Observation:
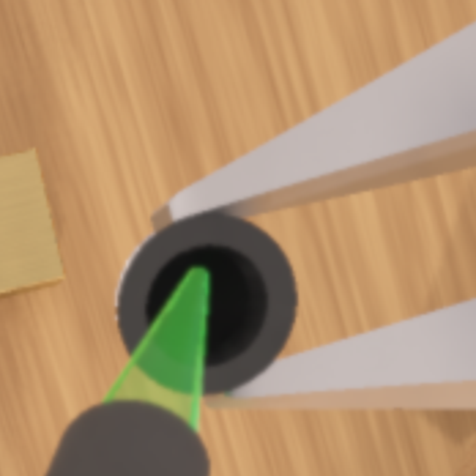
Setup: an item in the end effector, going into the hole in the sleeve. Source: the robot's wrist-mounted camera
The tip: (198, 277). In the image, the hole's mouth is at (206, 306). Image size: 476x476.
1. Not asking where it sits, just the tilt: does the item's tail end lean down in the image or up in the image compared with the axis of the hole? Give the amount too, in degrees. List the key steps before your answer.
Tip at (198, 277)
30 mm back along its center line: (150, 413)
If it were straight, that would be at (206, 278)
The difference has a component of 138.1 px down in the image
At about 10.39 px/mm, that's 138.1 / 10.39 = 13.3 mm
Its tail end leans asin(13.3 / 30) = 26° that way, so its tip points up in the image
Final answer: 26° down
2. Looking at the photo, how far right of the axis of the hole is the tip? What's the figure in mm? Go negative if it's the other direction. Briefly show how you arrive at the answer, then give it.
Tip at (198, 277), hole at (206, 306)
Gap along the axis ≈ 16.2 mm
Pushed straight in, it lands at (194, 276)
Its miss has a component of 13.4 px left
Scale that way ≈ 7.84 px/mm
Offset = 13.4 / 7.84 = 1.7 mm
Final answer: -1.7
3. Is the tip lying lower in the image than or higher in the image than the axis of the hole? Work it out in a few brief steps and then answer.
Tip at (198, 277), hole at (206, 306)
Gap along the axis ≈ 16.2 mm
Pushed straight in, it lands at (194, 276)
Its miss has a component of 29.9 px up in the image
Scale that way ≈ 7.97 px/mm
Offset = 29.9 / 7.97 = 3.8 mm
Final answer: Higher
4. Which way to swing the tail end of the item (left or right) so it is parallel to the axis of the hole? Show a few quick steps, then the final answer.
Tip at (198, 277)
30 mm back along its center line: (150, 413)
If it were straight, that would be at (206, 278)
The difference has a component of 46.8 px left
At about 10.33 px/mm, that's 46.8 / 10.33 = 4.5 mm
Its tail end leans asin(4.5 / 30) = 9° that way, so its tip points right
Final answer: Right
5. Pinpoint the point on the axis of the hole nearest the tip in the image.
(210, 310)
